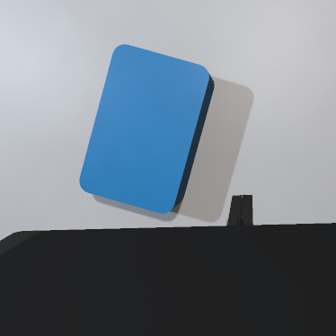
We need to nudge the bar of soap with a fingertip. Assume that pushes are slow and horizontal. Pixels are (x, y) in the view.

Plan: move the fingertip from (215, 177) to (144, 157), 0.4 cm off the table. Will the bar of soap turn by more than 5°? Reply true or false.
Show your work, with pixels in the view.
In the view, it goes mostly left.
The center of mass is at (150, 130). Projected to the push's height, it's at (155, 130).
The push's line passes below the center of mass.
Pushing left, below the center of mass, turns it clockwise.
Answer: true
